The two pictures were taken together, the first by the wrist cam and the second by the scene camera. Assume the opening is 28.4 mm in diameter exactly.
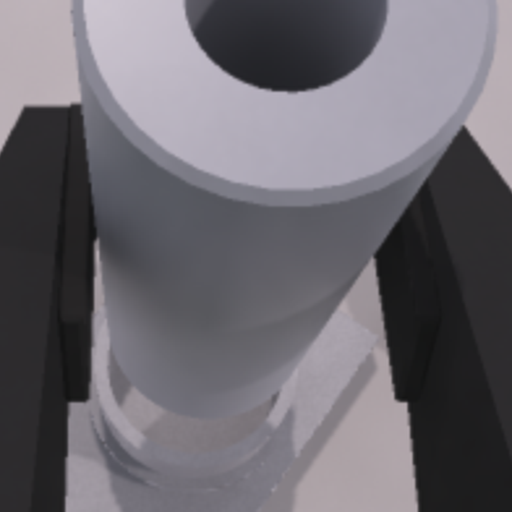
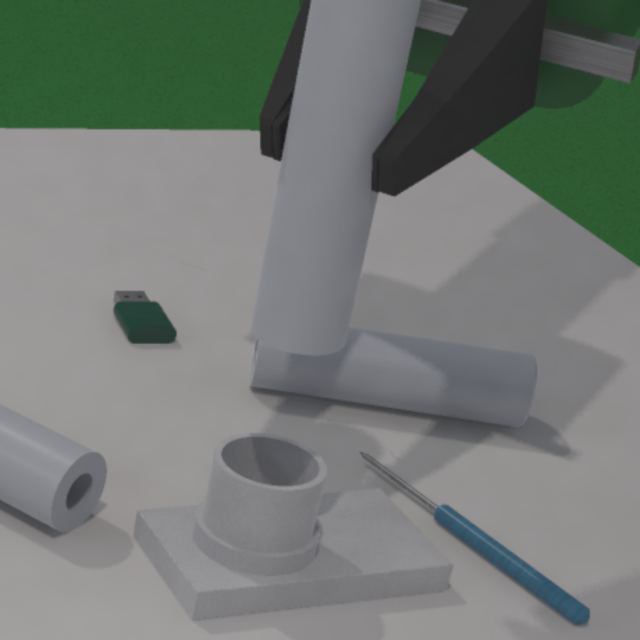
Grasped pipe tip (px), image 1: (207, 318)
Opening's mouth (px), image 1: (195, 363)
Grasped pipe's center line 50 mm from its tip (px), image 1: (233, 212)
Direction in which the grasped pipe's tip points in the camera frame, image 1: [-0.01, 0.30, 0.96]
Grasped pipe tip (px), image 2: (297, 334)
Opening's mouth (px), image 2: (270, 460)
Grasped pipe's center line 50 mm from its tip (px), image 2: (333, 160)
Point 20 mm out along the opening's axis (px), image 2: (283, 399)
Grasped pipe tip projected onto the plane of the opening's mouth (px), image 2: (271, 459)
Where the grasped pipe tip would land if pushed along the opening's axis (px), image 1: (196, 368)
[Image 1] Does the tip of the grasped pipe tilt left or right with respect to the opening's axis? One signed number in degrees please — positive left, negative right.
0
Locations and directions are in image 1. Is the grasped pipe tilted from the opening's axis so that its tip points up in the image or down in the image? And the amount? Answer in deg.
0°
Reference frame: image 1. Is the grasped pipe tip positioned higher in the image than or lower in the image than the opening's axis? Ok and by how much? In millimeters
Lower, 1 mm
